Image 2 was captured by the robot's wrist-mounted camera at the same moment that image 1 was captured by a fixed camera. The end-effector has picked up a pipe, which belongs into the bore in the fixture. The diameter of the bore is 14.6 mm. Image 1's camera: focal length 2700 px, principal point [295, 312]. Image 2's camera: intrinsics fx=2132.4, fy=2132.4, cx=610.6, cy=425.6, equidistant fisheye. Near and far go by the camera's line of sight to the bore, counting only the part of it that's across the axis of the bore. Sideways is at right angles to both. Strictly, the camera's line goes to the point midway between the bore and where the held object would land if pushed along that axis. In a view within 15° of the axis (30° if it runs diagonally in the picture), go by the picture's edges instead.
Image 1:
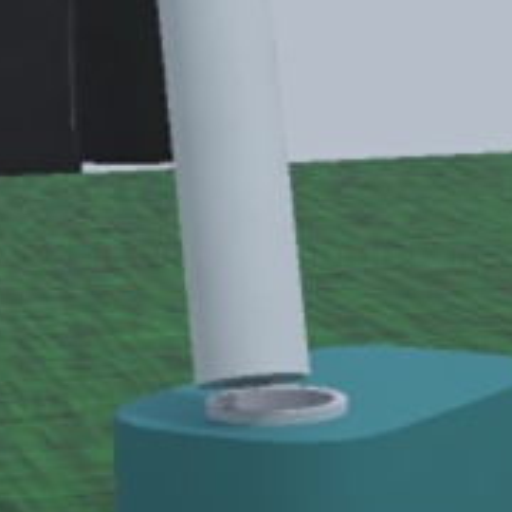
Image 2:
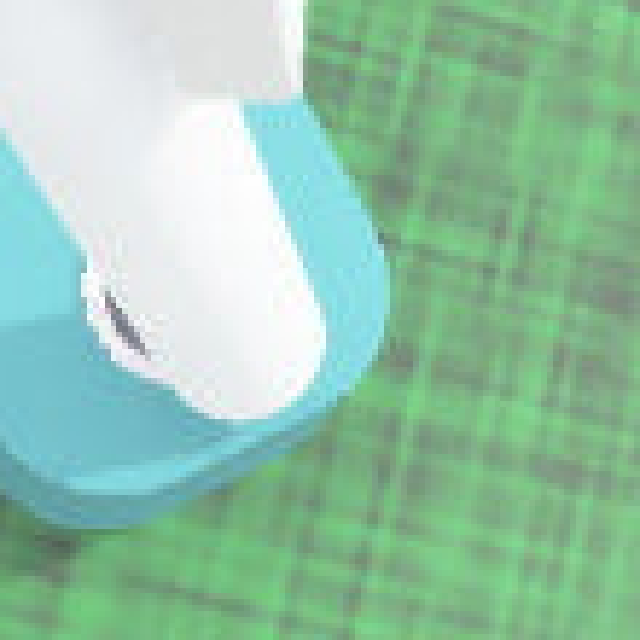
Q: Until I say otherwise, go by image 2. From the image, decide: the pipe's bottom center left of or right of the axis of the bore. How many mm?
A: right, 6.3 mm
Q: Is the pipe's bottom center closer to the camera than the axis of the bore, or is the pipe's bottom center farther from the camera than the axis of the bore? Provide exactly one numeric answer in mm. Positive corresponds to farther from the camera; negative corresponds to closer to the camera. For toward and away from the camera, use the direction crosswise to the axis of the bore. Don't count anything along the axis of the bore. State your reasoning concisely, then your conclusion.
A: Image 2: bottom at [241, 340], bore at [186, 285]
Image 1: bottom at [253, 381], bore at [276, 399]
Let g be the gap along the axis, d the offset away from image 2's camera, and s the offset to the right in image 2
s ≈ 6.3 mm
In image 2 it looks -2.5 mm out along the axis: 0.28 g + 0.96 d - 0.06 s = -2.5
In image 1 it looks 2.1 mm out along the axis: 0.98 g + 0.01 d - 0.19 s = 2.1
Solving: g = 3.4 mm, d = -3.2 mm
=> -3.2
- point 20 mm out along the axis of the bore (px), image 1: [272, 237]
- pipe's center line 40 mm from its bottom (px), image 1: [220, 57]
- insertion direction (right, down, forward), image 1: [0.02, 0.99, 0.16]
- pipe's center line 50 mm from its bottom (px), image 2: [109, 88]
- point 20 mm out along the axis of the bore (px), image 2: [215, 216]
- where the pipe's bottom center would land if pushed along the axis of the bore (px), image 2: [236, 350]
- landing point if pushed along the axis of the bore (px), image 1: [253, 409]
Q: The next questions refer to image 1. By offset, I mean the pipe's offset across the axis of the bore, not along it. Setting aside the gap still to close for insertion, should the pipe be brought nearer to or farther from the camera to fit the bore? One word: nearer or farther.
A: farther
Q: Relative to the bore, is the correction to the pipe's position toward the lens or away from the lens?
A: Away from the lens
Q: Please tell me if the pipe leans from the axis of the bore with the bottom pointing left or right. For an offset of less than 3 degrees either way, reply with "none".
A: right
